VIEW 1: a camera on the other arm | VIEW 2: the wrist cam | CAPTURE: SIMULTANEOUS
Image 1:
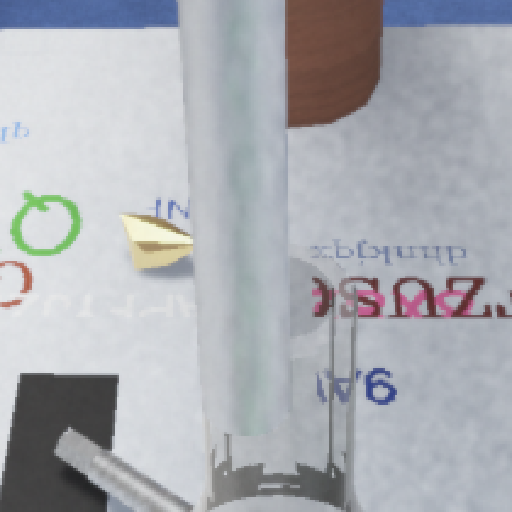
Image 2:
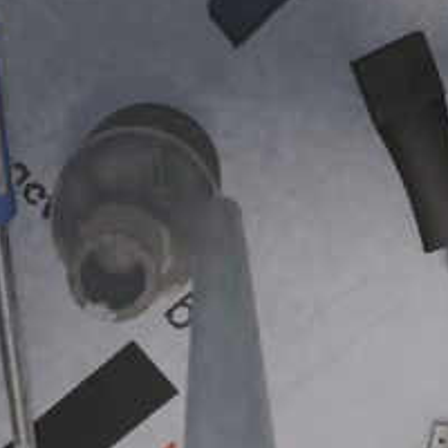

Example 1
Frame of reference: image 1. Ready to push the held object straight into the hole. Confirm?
No. Shift the held object 3.4 mm to the right and 24.9 mm away from the viewer. Then guide it straight in.
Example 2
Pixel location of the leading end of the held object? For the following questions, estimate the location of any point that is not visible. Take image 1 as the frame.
[246, 400]
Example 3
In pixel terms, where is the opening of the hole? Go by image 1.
[277, 296]
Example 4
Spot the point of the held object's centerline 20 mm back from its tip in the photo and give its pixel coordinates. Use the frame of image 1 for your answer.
[240, 247]
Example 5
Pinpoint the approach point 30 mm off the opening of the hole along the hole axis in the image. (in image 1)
[276, 87]
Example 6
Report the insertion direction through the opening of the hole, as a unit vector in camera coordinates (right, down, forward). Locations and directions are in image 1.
[0.05, 0.86, 0.52]
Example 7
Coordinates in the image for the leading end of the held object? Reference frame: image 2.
[219, 219]
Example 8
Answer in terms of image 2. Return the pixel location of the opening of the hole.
[113, 277]
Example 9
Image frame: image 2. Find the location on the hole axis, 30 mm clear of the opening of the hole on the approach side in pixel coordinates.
[99, 314]
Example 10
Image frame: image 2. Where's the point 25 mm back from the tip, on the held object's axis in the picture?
[220, 246]
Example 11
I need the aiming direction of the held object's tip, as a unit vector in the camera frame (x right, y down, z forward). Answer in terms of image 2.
[-0.01, -0.41, 0.91]
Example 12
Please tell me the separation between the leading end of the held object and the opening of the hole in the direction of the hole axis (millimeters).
10.9
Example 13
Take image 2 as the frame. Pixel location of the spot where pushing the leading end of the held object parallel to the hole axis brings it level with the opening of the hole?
[219, 209]
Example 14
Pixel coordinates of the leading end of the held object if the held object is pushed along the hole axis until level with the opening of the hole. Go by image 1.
[248, 475]
